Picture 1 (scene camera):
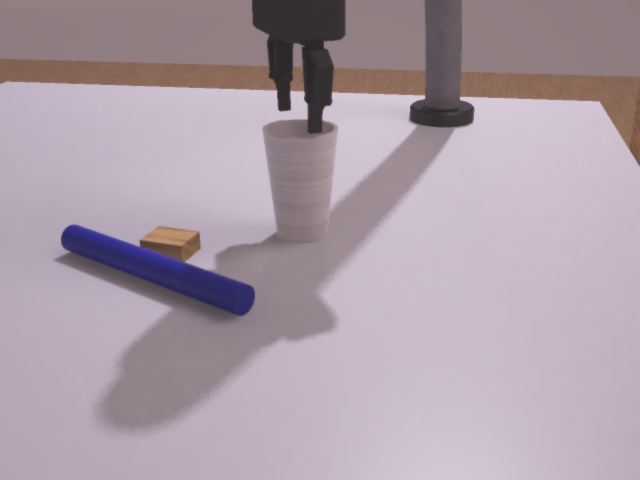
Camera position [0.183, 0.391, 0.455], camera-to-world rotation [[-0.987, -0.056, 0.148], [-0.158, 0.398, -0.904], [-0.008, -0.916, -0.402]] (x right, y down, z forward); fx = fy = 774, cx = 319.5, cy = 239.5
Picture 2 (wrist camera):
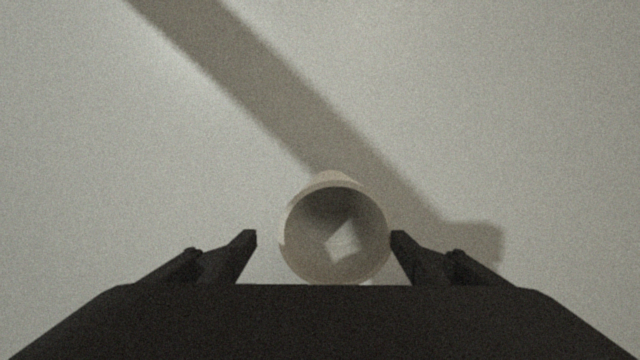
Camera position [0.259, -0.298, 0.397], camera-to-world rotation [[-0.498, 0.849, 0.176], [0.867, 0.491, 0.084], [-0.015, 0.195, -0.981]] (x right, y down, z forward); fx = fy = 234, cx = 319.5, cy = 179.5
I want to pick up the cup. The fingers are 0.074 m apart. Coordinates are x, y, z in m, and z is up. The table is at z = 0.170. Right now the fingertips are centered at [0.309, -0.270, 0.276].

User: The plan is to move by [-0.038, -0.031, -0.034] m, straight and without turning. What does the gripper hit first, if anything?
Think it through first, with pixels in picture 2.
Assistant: Path of the gripper's tip: [323, 238] to [311, 148]
Height above the table: 0.106 m to 0.072 m
After 0.009 m, a finger hits the cup at [386, 217].
Answer: The cup

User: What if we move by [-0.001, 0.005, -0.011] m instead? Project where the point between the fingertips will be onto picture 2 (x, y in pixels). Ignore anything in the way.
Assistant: [331, 233]

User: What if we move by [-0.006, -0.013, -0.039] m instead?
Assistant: [311, 199]
